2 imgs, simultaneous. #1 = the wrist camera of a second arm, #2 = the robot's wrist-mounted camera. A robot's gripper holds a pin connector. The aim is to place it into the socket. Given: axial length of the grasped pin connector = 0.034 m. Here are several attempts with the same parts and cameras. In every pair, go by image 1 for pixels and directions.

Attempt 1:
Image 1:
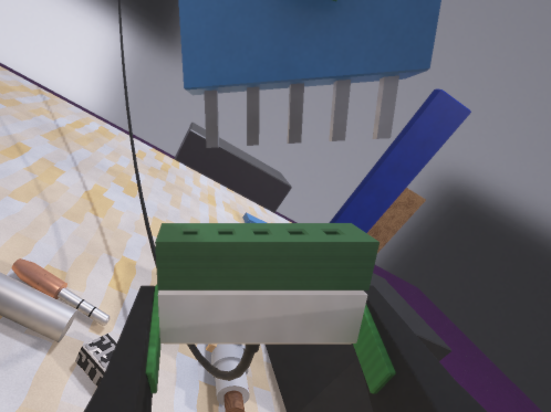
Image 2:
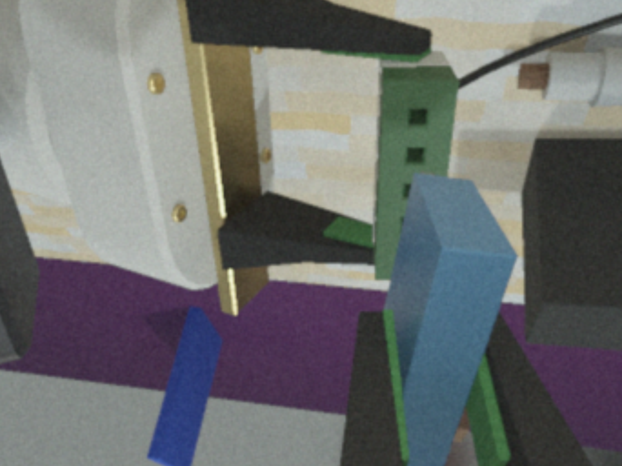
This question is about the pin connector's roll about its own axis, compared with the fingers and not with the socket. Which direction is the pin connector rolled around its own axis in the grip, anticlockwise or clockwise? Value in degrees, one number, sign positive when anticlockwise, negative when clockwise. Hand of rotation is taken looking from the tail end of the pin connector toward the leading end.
-8
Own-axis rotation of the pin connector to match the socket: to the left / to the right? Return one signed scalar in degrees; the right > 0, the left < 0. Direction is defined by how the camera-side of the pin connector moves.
8
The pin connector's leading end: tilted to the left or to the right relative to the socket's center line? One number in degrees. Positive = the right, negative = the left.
4
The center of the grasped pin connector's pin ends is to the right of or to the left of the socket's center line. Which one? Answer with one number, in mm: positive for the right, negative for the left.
5.0

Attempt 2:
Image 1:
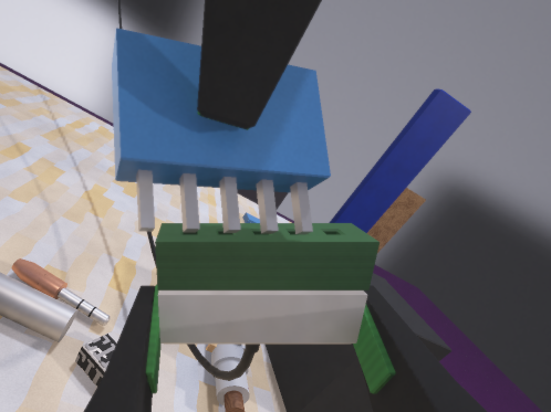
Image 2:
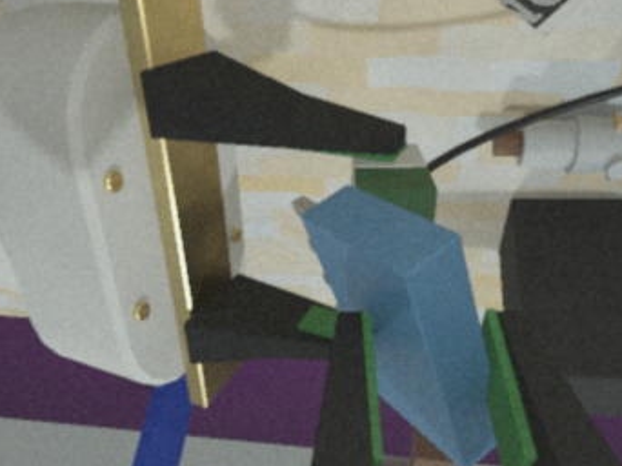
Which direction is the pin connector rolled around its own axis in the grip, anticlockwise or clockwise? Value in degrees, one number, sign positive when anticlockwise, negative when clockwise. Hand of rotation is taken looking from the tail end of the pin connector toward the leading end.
21
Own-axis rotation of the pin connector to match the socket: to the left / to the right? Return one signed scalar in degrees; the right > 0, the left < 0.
-20
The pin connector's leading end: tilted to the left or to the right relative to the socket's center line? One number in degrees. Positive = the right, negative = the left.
9
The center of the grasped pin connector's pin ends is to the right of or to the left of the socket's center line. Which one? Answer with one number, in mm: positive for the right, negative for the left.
-5.9

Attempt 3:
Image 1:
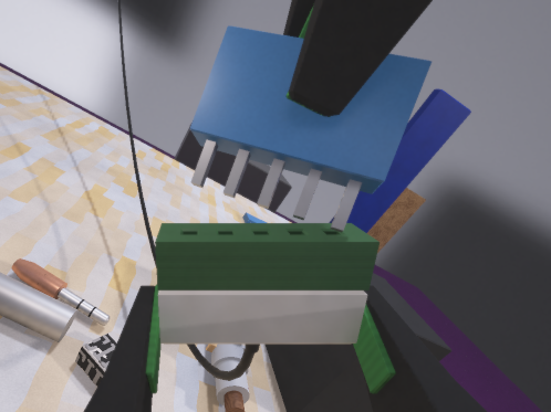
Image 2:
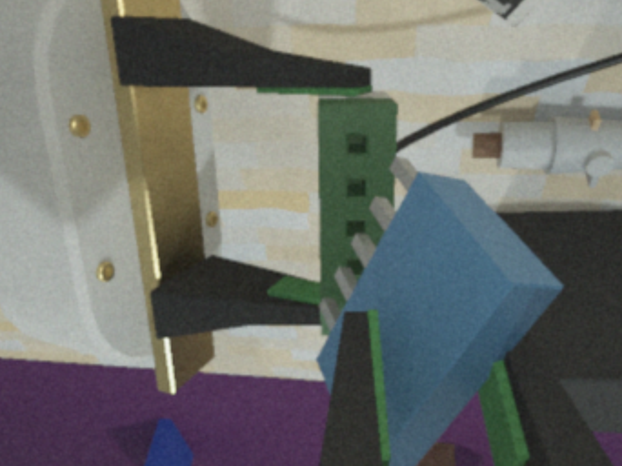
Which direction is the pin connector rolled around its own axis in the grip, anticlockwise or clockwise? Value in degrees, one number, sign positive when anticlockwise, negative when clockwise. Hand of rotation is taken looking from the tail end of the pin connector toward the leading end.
-24
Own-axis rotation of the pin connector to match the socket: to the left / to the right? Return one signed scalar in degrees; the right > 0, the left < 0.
20
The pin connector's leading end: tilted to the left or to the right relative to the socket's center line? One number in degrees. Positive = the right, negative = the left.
-16
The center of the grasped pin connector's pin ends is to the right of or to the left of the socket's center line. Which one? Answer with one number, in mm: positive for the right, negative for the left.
-0.2

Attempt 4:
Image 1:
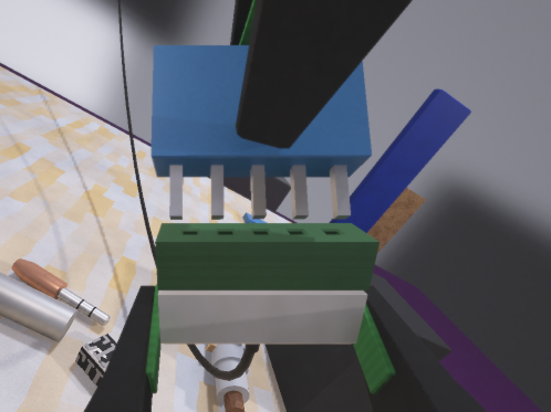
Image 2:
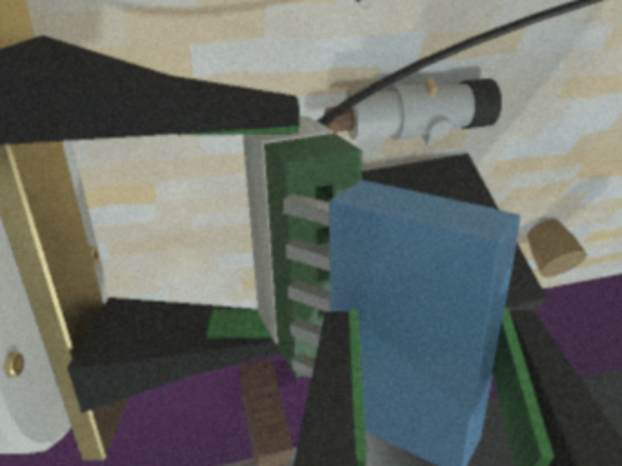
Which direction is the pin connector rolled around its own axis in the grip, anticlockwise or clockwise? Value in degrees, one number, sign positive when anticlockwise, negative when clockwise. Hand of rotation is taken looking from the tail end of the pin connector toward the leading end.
0
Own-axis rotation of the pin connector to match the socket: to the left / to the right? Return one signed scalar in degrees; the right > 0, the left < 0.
0
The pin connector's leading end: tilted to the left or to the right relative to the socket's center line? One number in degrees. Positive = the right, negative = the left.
6
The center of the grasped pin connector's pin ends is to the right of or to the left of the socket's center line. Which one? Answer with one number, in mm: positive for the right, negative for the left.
-0.7
